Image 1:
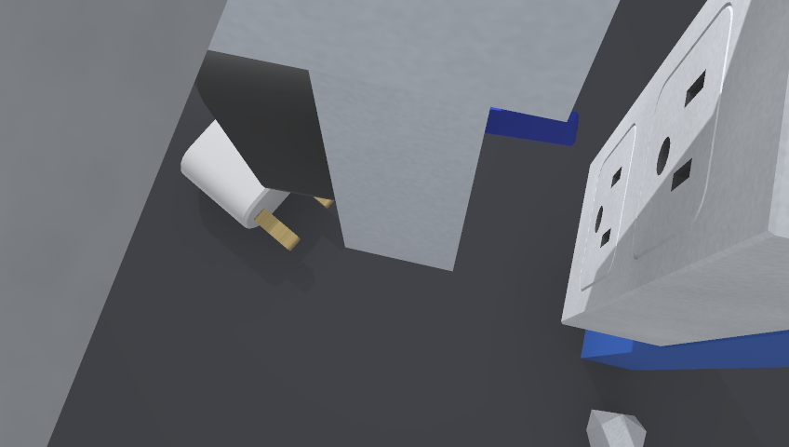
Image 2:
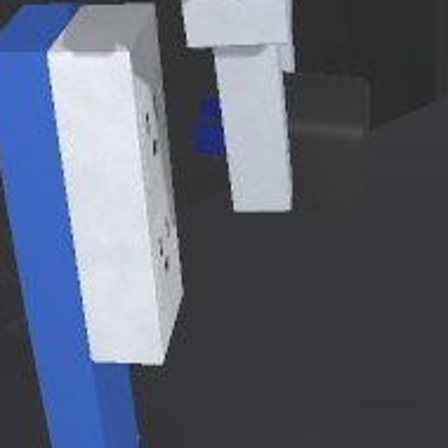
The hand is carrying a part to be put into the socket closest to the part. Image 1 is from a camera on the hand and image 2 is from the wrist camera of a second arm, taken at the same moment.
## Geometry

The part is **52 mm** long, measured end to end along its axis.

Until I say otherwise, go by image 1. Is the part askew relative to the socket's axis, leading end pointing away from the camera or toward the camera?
Toward

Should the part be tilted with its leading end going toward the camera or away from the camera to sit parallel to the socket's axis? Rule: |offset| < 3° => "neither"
Away

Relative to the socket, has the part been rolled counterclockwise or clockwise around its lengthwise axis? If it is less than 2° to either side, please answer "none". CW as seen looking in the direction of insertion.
Counterclockwise

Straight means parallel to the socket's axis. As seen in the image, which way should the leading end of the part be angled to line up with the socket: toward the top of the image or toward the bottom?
bottom

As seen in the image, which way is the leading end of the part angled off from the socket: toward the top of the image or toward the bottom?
top
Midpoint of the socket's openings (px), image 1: [675, 143]
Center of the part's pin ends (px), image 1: [580, 110]
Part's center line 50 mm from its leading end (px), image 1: [268, 67]
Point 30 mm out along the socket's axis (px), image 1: [471, 104]
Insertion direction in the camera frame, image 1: [0.97, 0.21, -0.11]
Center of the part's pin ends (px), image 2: [196, 131]
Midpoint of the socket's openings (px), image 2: [153, 130]
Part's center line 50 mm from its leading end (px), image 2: [357, 147]
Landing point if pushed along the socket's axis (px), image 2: [152, 131]
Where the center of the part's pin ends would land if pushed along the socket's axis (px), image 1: [678, 129]
